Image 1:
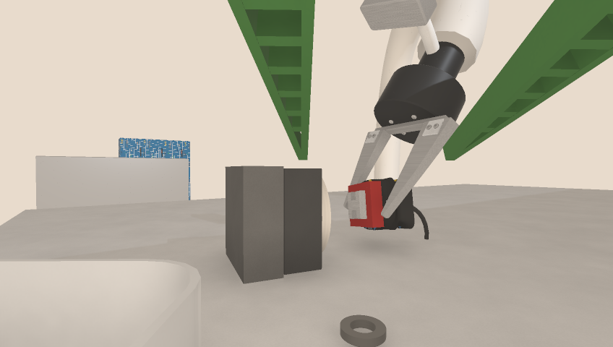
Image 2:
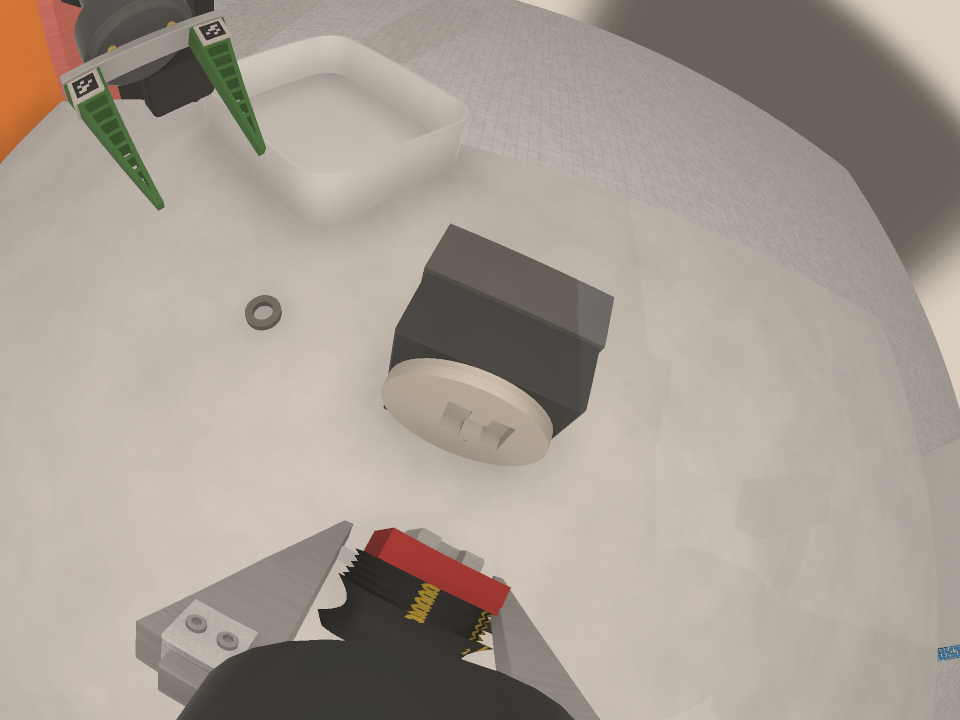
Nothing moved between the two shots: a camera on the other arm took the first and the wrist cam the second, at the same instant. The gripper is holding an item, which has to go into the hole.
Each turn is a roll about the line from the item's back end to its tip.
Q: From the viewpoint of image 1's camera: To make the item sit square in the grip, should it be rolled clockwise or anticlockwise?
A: clockwise
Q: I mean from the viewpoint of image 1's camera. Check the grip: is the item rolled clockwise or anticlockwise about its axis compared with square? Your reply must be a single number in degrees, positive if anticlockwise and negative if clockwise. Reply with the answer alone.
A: 9
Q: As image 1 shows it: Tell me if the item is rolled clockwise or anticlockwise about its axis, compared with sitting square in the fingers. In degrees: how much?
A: anticlockwise, 9 degrees
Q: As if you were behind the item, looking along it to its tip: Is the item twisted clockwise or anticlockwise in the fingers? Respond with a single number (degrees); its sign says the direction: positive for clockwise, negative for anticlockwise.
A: 9
